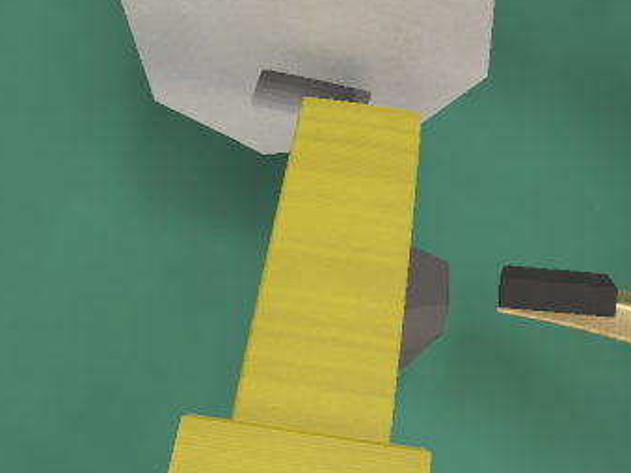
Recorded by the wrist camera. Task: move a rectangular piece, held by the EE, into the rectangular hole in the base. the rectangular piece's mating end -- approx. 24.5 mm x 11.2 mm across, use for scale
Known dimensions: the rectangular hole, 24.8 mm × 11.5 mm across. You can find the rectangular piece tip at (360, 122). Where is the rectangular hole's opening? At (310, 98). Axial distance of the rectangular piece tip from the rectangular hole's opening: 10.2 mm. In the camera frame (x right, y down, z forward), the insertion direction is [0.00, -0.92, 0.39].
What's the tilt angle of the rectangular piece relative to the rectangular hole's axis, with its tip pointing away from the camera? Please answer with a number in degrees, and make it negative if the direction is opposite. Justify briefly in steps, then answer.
If it were straight, the rectangular piece would be seen about 45° from end-on
It's seen about 42° from end-on
Its rear end leans 45 - 42 = 3° towards the camera, so its tip points away from the camera
=> +3
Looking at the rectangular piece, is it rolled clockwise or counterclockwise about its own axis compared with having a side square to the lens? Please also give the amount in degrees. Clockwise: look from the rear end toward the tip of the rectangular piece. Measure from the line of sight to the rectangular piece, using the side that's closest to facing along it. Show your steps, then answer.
Across its tip, its midline runs from (304, 115) to (416, 130)
Square to the camera, that would run from (304, 113) to (416, 131)
So it's rolled about 2° counterclockwise
=> counterclockwise, 2°
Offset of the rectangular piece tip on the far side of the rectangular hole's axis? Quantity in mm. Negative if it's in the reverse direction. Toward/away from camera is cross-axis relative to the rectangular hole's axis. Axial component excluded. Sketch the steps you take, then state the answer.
Tip at (360, 122), rectangular hole at (310, 98)
Gap along the axis ≈ 10.2 mm
Pushed straight in, it lands at (357, 89)
Its miss has a component of 7.0 px towards the camera
Scale that way ≈ 3.29 px/mm
Offset = 7.0 / 3.29 = 2.1 mm
=> -2.1
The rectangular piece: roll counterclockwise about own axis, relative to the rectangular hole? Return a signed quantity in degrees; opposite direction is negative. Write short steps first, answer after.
Across its tip, its midline runs from (304, 115) to (416, 130)
Matched to the rectangular hole, that would run from (306, 104) to (412, 140)
So it's rolled about 16° counterclockwise
=> +16
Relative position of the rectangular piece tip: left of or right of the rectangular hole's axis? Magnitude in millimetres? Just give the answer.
right, 10.2 mm
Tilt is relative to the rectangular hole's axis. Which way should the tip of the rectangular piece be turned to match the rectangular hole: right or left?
Left
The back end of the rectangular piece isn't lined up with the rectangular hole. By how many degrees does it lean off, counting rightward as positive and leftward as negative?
-9°
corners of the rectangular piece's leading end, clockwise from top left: (304, 96), (419, 112), (413, 147), (303, 132)
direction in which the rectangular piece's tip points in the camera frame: [0.16, -0.89, 0.43]
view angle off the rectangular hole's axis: 43°
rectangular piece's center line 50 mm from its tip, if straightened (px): (375, 327)
